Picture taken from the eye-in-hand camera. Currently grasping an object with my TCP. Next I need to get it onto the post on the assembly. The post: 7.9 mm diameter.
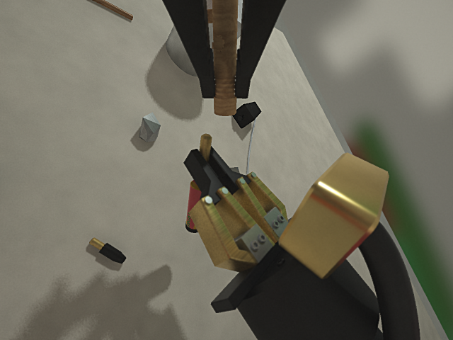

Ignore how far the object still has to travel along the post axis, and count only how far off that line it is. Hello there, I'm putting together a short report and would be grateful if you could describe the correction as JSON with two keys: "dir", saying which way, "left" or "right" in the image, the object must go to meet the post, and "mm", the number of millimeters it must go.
{"dir": "left", "mm": 10}

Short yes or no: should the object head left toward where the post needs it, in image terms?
Yes

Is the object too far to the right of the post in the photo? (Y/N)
Y

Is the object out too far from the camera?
Yes

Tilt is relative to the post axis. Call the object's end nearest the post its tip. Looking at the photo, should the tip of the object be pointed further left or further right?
It should be pointed further left.

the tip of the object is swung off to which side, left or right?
right

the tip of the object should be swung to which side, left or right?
left
